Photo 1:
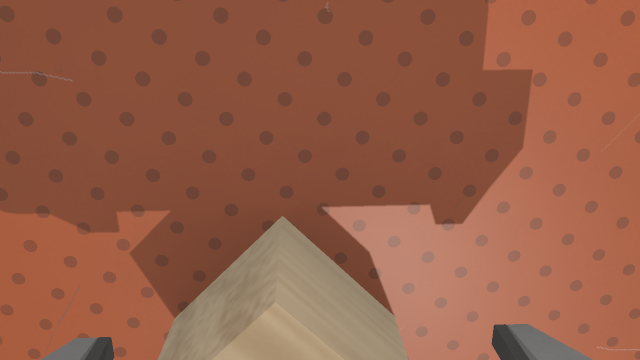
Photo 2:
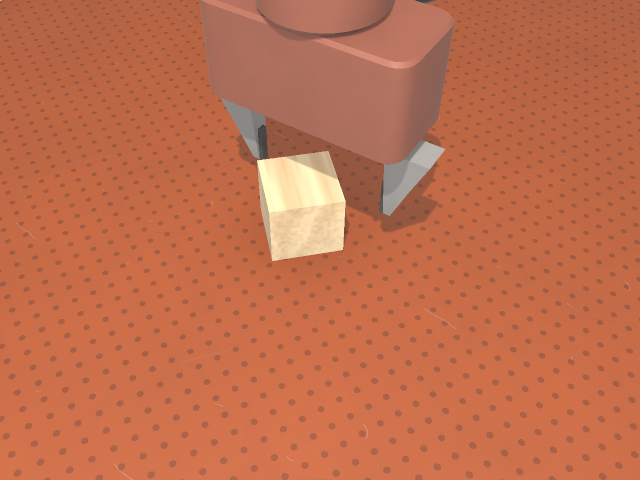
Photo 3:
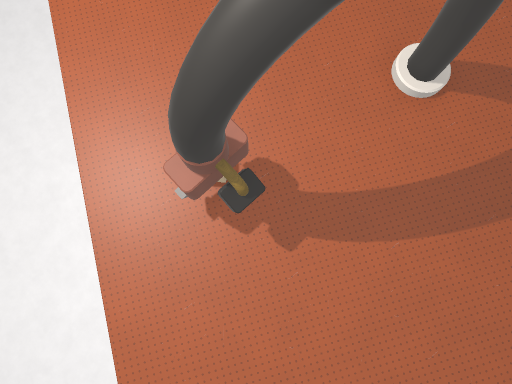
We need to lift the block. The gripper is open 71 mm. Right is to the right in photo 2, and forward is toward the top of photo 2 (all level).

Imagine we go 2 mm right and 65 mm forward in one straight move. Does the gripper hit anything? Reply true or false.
false
